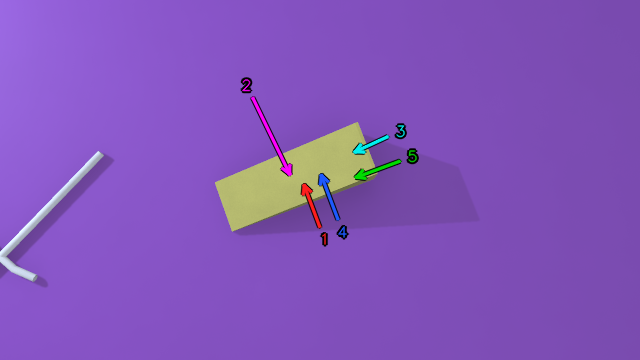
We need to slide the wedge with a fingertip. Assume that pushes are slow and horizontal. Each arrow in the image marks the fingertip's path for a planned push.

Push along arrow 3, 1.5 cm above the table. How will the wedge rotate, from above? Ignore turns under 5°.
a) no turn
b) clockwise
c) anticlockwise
a
